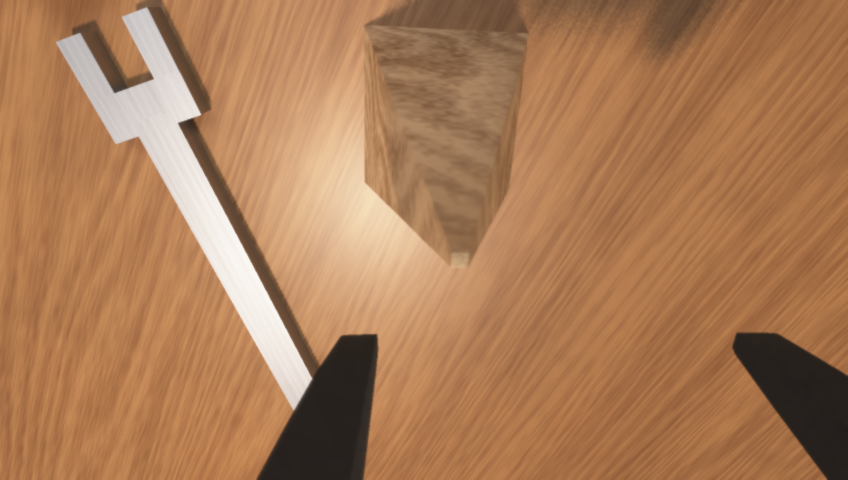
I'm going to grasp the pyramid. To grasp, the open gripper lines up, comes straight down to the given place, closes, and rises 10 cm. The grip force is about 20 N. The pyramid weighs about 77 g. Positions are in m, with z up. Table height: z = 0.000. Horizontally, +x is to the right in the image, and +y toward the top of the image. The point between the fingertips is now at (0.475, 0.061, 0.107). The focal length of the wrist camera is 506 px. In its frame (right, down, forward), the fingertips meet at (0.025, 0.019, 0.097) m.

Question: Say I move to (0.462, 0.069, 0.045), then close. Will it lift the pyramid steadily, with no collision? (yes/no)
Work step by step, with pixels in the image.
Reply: Open fingertips: (350, 192) and (579, 190)
Their height above the table: 0.045 m
Way in: clear.
The fingers overlap it by 0.025 m from their tips.
Width at the pads: 0.035 m
Once gripped, the pads press on it about 15° from head-on.
Weight: about 77 g
Center of mass: (443, 132), 0.014 m horizontally from the middle of where it's gripped
The pads can hold that.
Answer: yes

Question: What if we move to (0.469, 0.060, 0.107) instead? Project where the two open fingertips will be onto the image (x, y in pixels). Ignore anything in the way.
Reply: (344, 347) and (697, 345)

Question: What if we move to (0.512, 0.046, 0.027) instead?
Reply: (504, 237) and (701, 235)
